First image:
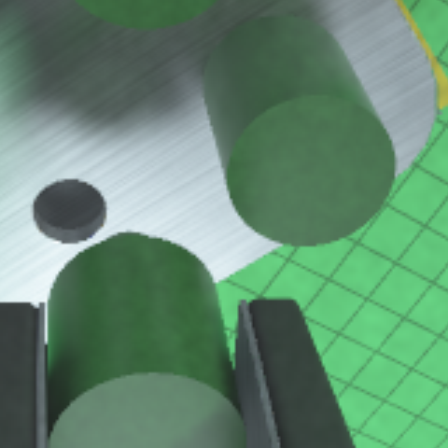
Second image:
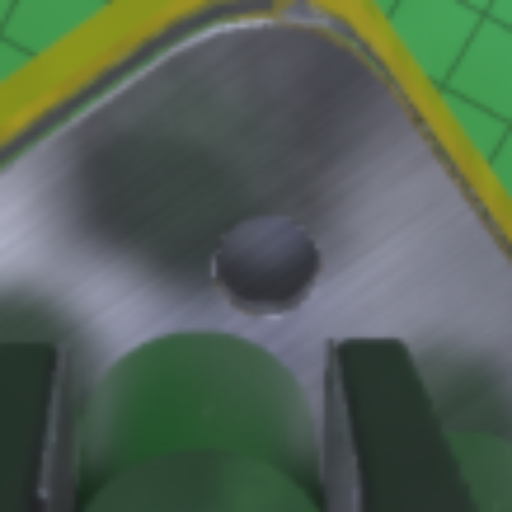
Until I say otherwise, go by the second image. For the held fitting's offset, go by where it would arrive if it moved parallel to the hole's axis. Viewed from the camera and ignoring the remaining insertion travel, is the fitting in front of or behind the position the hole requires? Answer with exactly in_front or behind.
behind

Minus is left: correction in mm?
6.5 mm
